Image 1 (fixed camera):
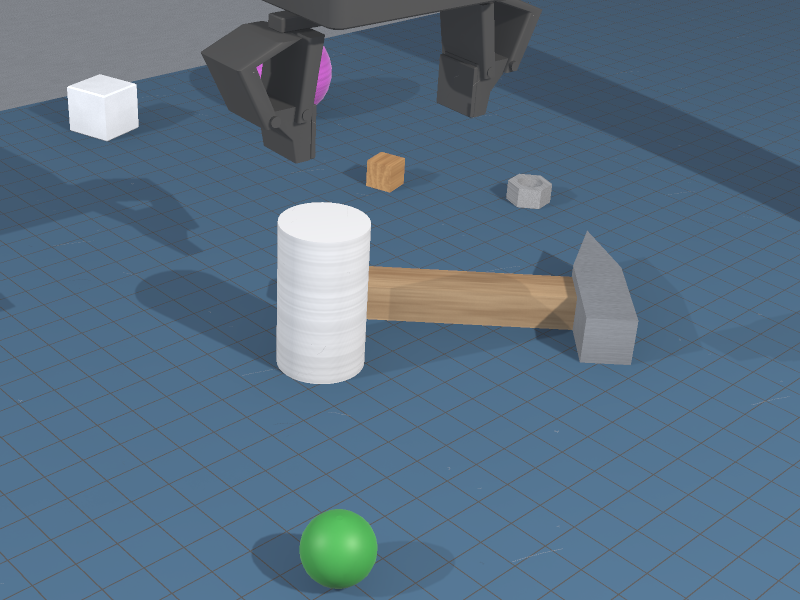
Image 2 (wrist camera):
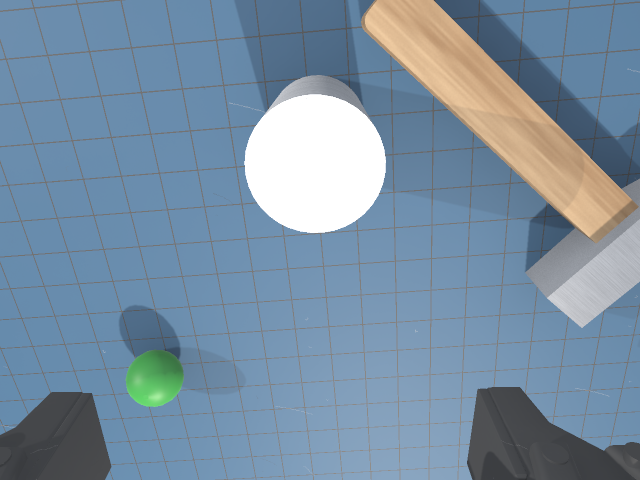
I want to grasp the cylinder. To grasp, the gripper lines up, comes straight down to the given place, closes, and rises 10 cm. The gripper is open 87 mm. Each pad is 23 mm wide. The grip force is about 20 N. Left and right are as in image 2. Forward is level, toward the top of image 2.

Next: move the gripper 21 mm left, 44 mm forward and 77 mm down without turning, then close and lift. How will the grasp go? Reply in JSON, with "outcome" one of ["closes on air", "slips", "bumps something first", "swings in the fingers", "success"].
{"outcome": "bumps something first"}
